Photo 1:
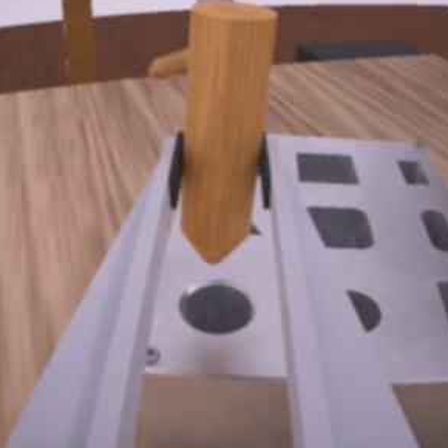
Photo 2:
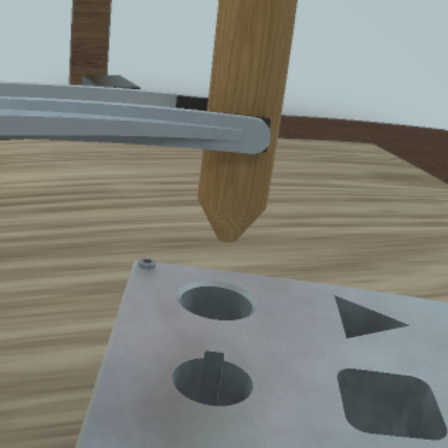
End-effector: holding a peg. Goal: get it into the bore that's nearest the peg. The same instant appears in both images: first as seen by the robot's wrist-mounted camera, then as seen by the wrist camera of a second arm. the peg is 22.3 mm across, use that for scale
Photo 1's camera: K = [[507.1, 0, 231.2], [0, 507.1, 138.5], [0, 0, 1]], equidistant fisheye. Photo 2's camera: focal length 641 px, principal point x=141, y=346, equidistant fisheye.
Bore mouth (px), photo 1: x=217, y=305
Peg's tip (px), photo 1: x=212, y=258
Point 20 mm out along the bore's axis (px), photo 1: x=218, y=264
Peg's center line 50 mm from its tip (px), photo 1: x=224, y=121
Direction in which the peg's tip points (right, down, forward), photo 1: [-0.09, 0.89, 0.45]
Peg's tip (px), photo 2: x=226, y=238
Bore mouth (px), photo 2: x=217, y=299
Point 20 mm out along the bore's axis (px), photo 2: x=224, y=246
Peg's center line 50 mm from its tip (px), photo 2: x=247, y=90
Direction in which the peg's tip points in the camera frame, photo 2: [-0.06, 0.81, 0.59]
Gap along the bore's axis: 22.1 mm
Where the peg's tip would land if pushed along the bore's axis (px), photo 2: x=218, y=296
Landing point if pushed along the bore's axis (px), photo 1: x=212, y=304
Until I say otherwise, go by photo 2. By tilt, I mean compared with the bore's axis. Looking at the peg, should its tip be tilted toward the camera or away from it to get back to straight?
toward
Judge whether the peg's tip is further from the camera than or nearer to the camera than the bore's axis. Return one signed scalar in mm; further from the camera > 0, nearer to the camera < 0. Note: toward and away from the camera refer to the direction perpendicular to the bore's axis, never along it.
+2.1
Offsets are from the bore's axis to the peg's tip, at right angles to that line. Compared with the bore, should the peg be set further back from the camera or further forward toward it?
Further forward
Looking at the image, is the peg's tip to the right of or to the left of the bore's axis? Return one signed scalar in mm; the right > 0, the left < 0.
+0.4
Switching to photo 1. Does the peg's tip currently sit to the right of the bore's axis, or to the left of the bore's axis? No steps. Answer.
Left
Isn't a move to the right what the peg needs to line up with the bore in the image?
Yes
